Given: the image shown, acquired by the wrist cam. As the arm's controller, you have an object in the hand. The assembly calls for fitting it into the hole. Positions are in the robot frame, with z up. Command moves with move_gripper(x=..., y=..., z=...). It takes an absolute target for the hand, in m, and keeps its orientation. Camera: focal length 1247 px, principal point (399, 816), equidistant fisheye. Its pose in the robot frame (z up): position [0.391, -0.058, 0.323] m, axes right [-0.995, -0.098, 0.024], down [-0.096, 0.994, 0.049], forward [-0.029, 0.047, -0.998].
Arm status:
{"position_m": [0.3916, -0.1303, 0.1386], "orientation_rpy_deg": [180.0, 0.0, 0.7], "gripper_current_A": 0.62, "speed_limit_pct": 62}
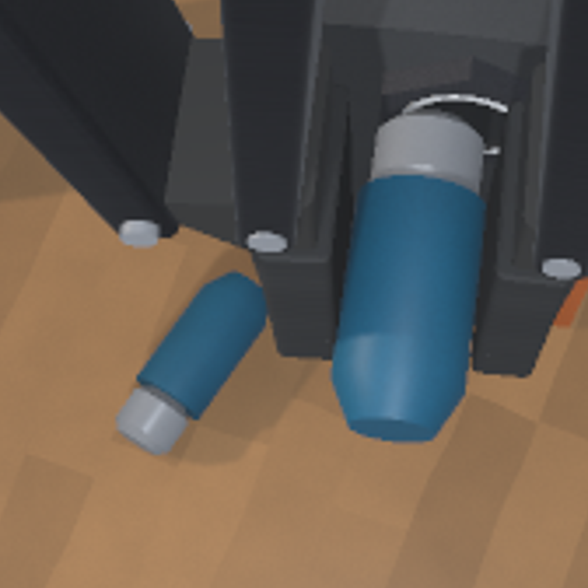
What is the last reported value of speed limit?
62%
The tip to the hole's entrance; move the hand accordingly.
move_gripper(x=0.3869, y=-0.1315, z=0.1380)
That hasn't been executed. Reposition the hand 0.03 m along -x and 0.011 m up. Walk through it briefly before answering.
Now at [0.3916, -0.1303, 0.1386]
Move by [-0.0300, 0.0000, 0.0110]
x: 0.3916 - 0.0300 = 0.3616
y: -0.1303 + 0.0000 = -0.1303
z: 0.1386 + 0.0110 = 0.1496
Answer: move_gripper(x=0.3616, y=-0.1303, z=0.1496)
